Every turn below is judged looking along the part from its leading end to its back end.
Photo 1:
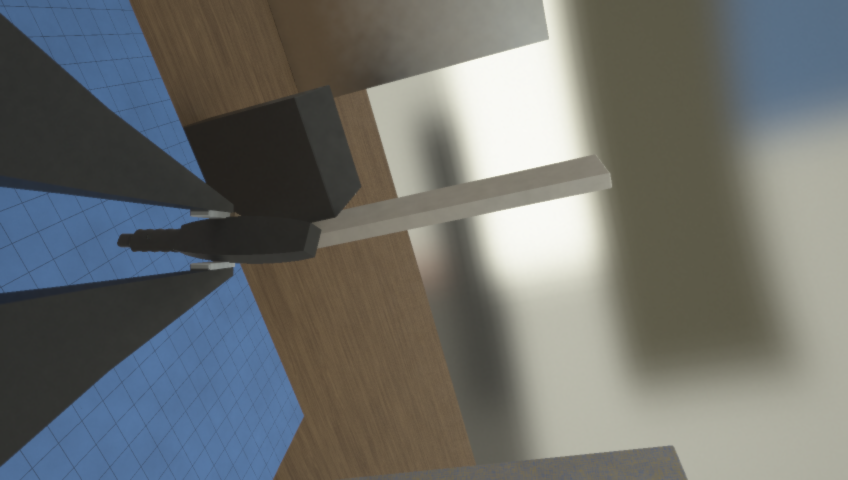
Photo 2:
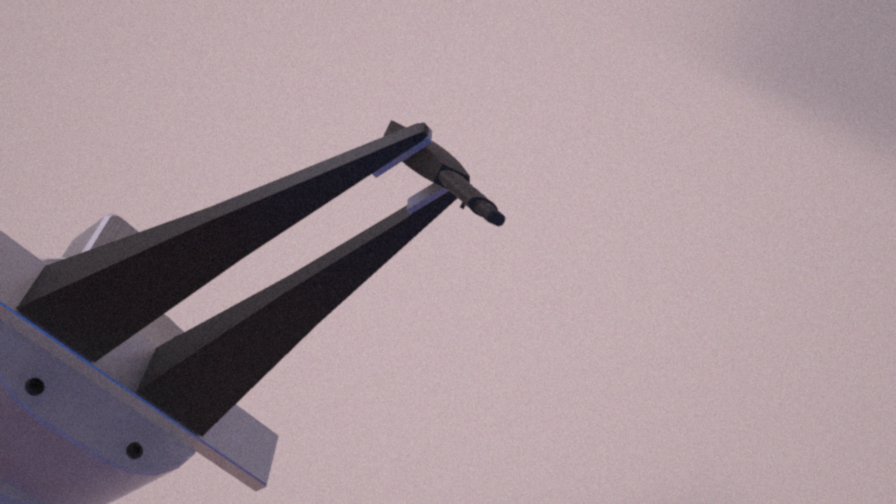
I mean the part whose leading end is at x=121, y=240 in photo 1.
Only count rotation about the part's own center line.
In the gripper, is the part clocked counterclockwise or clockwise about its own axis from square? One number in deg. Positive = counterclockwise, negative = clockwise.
21.4
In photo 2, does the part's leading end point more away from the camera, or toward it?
toward
